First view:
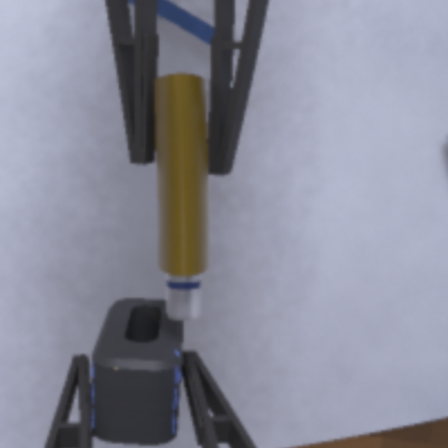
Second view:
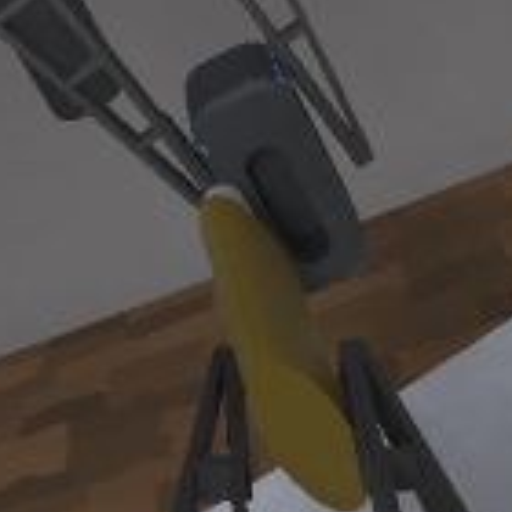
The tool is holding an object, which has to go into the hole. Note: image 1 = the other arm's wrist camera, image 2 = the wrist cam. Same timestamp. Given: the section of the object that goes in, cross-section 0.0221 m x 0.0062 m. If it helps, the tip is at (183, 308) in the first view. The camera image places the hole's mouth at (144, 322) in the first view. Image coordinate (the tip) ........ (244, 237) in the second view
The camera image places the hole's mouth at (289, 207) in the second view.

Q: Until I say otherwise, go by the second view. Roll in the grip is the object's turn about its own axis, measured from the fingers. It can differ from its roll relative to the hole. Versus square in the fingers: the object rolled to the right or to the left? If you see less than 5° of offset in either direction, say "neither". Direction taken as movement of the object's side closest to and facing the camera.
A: left
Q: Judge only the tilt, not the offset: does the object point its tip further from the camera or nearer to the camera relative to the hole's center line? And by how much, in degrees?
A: 5° nearer
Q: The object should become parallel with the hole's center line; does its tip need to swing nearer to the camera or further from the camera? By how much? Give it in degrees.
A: 5° further
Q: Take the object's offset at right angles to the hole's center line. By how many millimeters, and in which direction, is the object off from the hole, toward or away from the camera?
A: 1.0 mm away from the camera
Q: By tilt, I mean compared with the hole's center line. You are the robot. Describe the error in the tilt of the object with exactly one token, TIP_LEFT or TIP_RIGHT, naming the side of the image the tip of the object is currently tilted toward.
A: TIP_LEFT
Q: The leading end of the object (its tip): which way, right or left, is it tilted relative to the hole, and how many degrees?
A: Left, 3°
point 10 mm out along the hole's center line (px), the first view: (145, 273)
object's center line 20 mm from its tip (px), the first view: (183, 205)
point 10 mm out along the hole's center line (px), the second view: (299, 241)
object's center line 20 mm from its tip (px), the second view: (272, 321)
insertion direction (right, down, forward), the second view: [-0.02, -0.50, 0.87]
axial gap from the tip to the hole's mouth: 3.6 mm
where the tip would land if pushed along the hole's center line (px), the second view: (241, 225)
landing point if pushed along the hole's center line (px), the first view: (182, 325)
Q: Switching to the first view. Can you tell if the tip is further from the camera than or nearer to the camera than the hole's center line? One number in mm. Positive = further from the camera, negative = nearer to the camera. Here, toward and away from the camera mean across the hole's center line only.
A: -0.9
